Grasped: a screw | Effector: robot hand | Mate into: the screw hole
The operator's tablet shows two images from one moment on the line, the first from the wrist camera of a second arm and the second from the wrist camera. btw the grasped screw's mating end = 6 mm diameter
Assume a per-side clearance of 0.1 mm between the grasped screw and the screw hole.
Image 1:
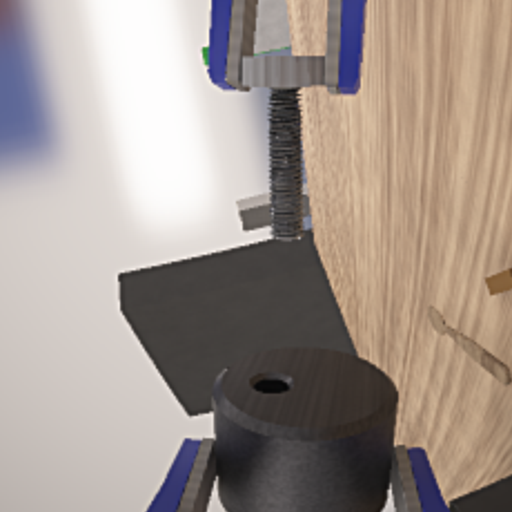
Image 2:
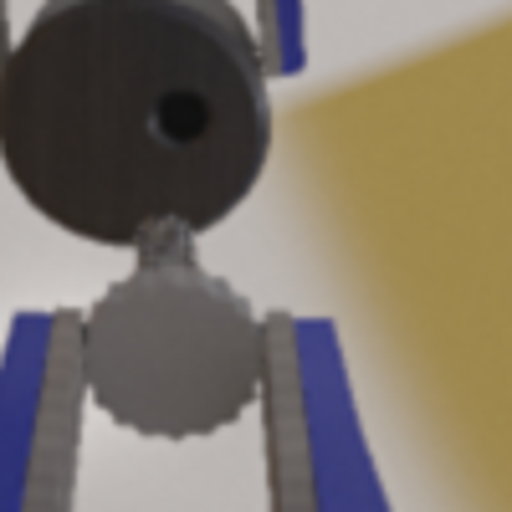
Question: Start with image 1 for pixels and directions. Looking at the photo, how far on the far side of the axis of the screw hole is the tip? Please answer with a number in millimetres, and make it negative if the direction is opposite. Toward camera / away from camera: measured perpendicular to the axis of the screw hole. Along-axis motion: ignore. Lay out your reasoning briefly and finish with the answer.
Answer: Image 1: tip at (287, 235), screw hole at (271, 382)
Image 2: tip at (165, 242), screw hole at (182, 120)
Let g be the gap along the axis, d the offset away from image 1's camera, and s the offset to the right in image 1
s ≈ 2.3 mm
In image 1 it looks 25.3 mm out along the axis: 0.87 g + 0.49 d - 0.01 s = 25.3
In image 2 it looks 12.7 mm out along the axis: 0.29 g + 0.94 d + 0.18 s = 12.7
Solving: g = 26.3 mm, d = 5.0 mm
So: 5.0

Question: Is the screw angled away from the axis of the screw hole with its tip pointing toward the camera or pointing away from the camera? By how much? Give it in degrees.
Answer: Away, 2°

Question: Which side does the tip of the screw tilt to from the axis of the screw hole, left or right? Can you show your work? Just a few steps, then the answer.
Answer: Tip at (287, 235)
30 mm back along its center line: (284, 59)
If it were straight, that would be at (292, 59)
The difference has a component of 8.2 px left
At about 5.97 px/mm, that's 8.2 / 5.97 = 1.4 mm
Its back end leans asin(1.4 / 30) = 3° that way, so its tip points right
So: Right

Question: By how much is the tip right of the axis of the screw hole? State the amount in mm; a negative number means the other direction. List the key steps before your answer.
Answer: Tip at (287, 235), screw hole at (271, 382)
Gap along the axis ≈ 26.3 mm
Pushed straight in, it lands at (284, 370)
Its miss has a component of 13.0 px right
Scale that way ≈ 5.58 px/mm
Offset = 13.0 / 5.58 = 2.3 mm
So: 2.3
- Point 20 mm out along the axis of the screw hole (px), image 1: (272, 278)
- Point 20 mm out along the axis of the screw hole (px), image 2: (180, 174)
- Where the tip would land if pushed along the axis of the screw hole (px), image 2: (169, 161)
